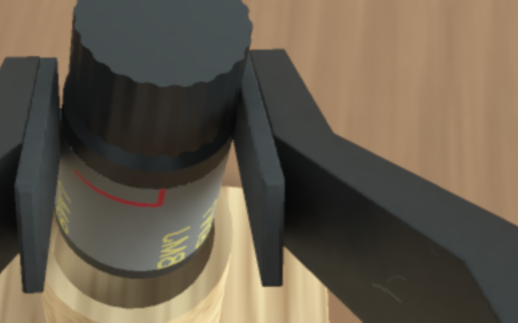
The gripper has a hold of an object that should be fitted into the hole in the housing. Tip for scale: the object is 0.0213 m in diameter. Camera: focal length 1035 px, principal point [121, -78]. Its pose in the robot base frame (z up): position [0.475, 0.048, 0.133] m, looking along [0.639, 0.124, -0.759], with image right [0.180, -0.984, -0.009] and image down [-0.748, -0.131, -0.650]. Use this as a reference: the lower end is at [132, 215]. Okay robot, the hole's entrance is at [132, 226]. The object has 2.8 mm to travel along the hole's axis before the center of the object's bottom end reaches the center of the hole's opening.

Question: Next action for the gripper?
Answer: Swing the object's tail end 5.3 deg left and 9.0 deg toward the camera, pivoting on its lower end. Then guide it straight in.
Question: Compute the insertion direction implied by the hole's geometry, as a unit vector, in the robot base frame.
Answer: [0.00, 0.00, -1.00]
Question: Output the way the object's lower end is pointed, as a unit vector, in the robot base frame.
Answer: [-0.17, 0.06, -0.98]
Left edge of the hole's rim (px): [49, 226]
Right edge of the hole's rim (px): [214, 226]
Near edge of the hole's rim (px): [132, 308]
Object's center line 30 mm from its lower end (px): [155, 68]
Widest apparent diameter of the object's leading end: 127 px
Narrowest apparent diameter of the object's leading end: 108 px
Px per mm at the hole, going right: 7.3
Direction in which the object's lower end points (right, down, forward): [-0.08, 0.76, 0.65]
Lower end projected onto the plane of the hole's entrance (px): [132, 224]
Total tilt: 10.4 deg
